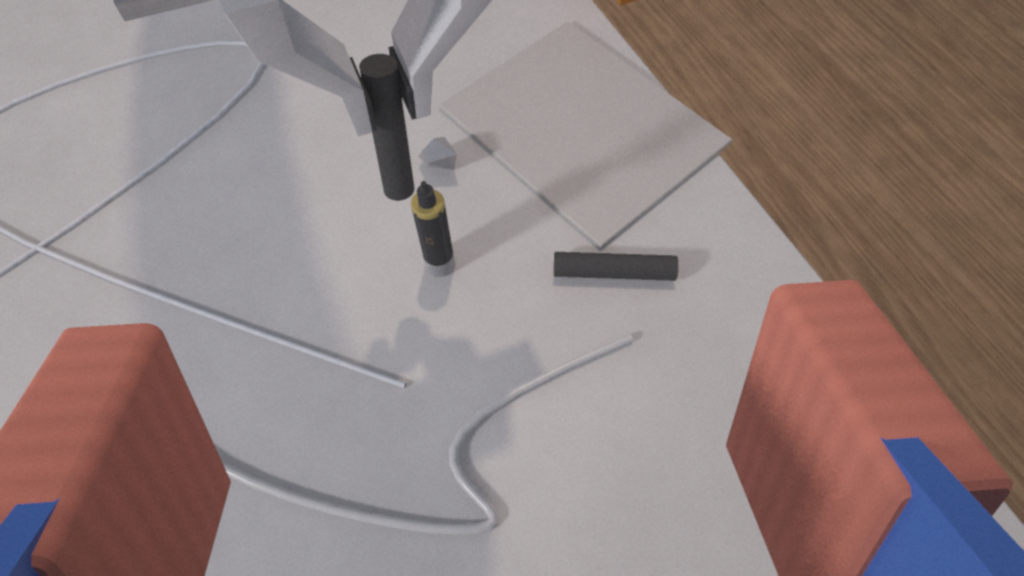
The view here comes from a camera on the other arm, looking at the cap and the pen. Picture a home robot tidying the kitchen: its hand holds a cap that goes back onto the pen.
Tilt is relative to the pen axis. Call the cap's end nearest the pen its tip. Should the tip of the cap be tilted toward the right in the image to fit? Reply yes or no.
yes
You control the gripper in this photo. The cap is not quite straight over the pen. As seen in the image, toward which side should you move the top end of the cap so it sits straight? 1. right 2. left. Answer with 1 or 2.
2
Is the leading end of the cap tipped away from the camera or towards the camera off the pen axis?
Towards
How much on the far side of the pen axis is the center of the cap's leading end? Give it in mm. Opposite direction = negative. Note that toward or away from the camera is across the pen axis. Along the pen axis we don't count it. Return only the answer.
-6.4
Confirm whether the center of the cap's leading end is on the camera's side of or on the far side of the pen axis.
Camera's side
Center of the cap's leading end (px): (399, 189)
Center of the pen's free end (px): (423, 182)
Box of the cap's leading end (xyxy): [383, 178, 414, 201]
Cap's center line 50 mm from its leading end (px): (381, 82)
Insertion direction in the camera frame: [0.01, 0.49, 0.87]
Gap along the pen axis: 7.1 mm
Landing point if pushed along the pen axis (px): (402, 200)
